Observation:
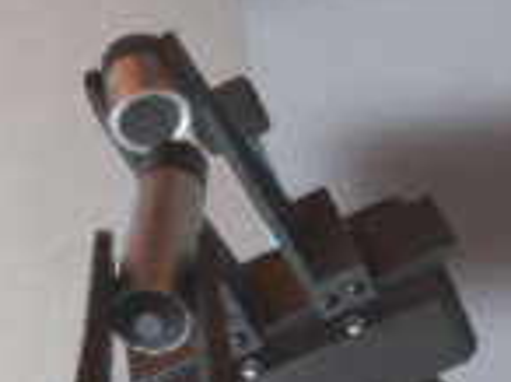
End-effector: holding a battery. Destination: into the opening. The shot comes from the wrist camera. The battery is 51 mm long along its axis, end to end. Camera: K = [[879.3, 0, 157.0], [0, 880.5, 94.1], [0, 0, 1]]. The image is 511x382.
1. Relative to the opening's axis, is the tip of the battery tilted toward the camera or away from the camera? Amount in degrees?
away, 14 deg
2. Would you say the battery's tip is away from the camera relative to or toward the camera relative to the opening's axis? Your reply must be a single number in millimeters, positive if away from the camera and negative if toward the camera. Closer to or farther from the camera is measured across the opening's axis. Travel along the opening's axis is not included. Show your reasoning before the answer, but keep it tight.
Tip at (176, 165), opening at (152, 122)
Gap along the axis ≈ 15.4 mm
Pushed straight in, it lands at (164, 121)
Its miss has a component of 2.0 px away from the camera
Scale that way ≈ 3.3 px/mm
Offset = 2.0 / 3.3 = 0.6 mm
=> 0.6
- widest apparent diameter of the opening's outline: 65 px
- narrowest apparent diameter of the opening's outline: 49 px
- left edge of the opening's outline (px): (120, 130)
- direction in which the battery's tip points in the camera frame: [0.11, -0.45, 0.89]
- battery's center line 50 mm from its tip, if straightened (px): (226, 357)
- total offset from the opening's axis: 3.0 mm
